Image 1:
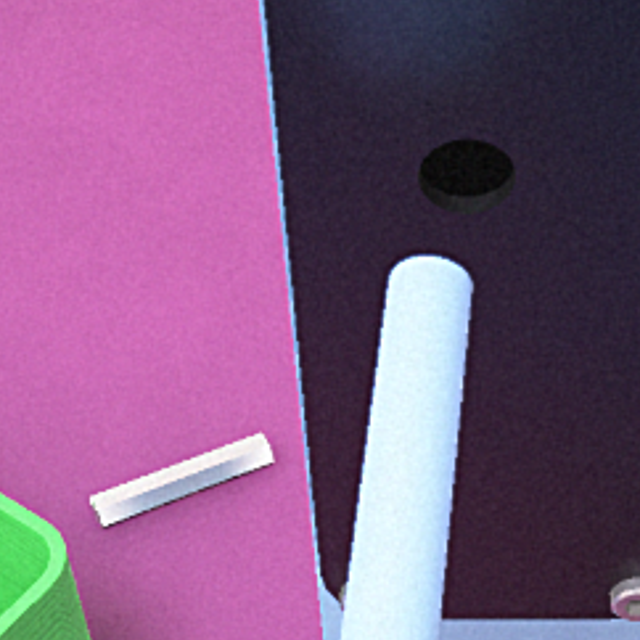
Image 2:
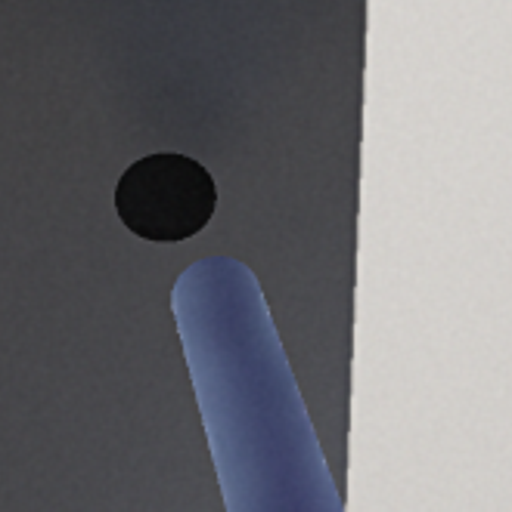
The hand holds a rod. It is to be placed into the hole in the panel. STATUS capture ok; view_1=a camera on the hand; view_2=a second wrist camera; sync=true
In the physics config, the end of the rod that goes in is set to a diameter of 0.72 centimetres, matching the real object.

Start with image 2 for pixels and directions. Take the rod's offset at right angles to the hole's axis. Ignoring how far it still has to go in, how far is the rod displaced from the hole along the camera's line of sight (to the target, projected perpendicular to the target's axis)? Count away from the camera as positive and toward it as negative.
+1 mm

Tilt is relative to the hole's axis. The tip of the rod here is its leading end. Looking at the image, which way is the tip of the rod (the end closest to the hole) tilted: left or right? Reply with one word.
left

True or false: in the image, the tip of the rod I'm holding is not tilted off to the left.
False

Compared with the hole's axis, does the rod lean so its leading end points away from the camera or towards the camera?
Away

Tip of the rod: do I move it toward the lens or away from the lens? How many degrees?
Toward the lens, 4°

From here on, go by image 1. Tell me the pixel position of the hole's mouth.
(466, 177)

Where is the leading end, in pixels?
(430, 284)

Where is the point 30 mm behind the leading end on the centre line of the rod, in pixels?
(396, 579)

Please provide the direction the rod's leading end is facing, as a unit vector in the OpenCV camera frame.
[0.09, -0.78, 0.62]

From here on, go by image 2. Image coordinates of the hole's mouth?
(165, 197)

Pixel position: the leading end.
(215, 297)

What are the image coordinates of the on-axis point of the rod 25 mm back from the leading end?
(278, 492)

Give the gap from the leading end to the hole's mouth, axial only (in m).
0.015 m

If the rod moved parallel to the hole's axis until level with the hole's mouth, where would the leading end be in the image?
(202, 200)

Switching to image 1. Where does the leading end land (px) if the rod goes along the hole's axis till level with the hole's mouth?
(431, 174)

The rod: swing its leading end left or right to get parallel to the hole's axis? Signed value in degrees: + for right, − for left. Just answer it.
-5

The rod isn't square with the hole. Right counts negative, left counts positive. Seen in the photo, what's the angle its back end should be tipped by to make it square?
-5°
